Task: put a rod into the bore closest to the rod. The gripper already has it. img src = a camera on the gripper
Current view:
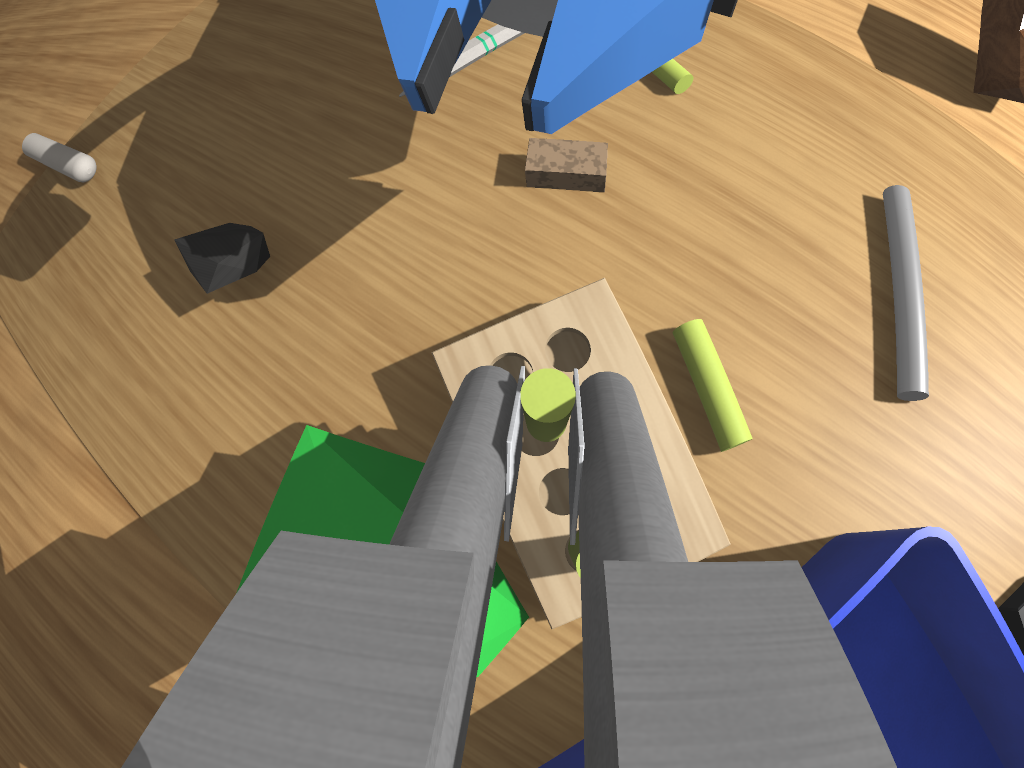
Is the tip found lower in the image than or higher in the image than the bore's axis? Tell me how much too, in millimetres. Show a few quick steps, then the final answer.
Tip at x=546, y=421, bore at x=536, y=432
Gap along the axis ≈ 9.9 mm
Pushed straight in, it lands at x=546, y=426
Its miss has a component of 6.4 px up in the image
Scale that way ≈ 3.58 px/mm
Offset = 6.4 / 3.58 = 1.8 mm
Answer: higher, 1.8 mm
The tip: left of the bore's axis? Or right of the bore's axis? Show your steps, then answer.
Tip at x=546, y=421, bore at x=536, y=432
Gap along the axis ≈ 9.9 mm
Pushed straight in, it lands at x=546, y=426
Its miss has a component of 10.2 px right
Scale that way ≈ 3.6 px/mm
Offset = 10.2 / 3.6 = 2.8 mm
Answer: right
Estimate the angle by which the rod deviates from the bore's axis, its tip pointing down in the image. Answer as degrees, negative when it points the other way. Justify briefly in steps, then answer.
Tip at x=546, y=421
30 mm back along its center line: x=547, y=403
If it were straight, that would be at x=547, y=403
The difference has a component of 0.1 px up in the image
At about 4.73 px/mm, that's 0.1 / 4.73 = 0.0 mm
Its back end leans asin(0.0 / 30) = 0° that way
Answer: 0
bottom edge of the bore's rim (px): x=536, y=456
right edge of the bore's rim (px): x=559, y=432
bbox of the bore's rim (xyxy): [512, 409, 559, 456]
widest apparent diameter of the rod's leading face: 40 px
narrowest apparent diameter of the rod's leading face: 40 px
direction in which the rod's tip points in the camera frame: [0.06, 0.20, 0.98]
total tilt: 0°
